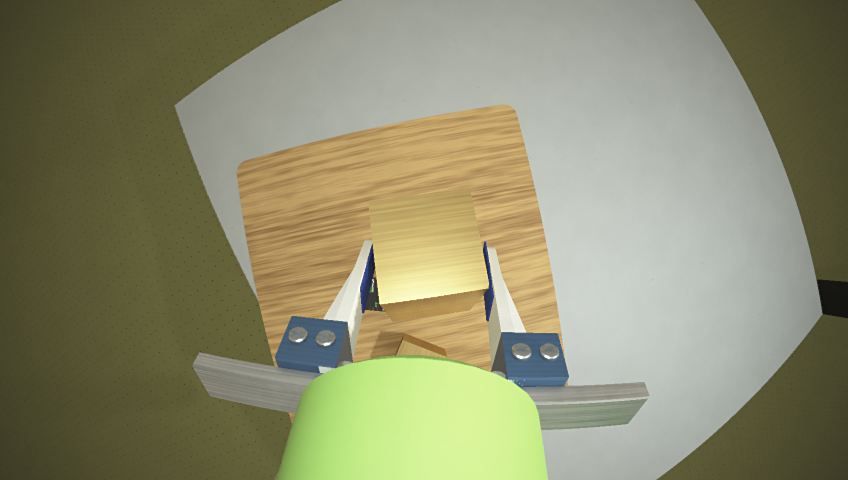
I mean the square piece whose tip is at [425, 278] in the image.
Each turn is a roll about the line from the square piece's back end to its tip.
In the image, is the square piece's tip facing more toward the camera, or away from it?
away
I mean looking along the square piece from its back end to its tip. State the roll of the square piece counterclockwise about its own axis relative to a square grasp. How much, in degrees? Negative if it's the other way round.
12.2
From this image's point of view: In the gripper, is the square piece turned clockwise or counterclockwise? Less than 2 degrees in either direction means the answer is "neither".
counterclockwise
